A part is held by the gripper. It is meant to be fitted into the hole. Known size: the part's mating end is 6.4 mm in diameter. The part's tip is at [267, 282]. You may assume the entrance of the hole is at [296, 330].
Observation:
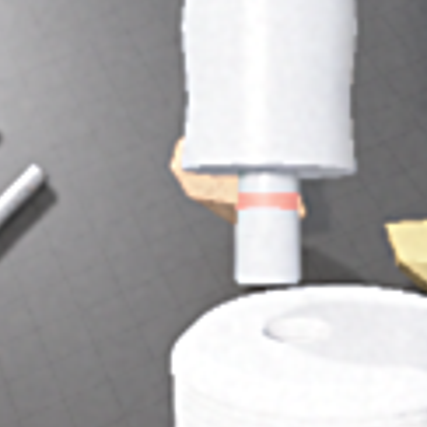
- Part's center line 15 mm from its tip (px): [268, 136]
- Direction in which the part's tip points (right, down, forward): [-0.01, 1.00, 0.02]
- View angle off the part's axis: 89°
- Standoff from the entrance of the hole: 3.9 mm
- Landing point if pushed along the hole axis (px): [268, 318]
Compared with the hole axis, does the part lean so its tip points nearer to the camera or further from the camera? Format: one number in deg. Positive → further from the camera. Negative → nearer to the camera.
-17
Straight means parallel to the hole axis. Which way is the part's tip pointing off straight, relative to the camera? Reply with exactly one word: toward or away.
toward
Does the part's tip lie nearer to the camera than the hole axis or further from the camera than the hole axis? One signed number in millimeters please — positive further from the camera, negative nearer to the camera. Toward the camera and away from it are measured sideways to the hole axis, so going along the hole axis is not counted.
3.7
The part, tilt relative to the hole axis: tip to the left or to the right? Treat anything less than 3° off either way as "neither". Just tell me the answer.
neither
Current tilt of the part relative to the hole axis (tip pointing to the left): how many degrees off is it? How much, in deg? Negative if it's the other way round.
1
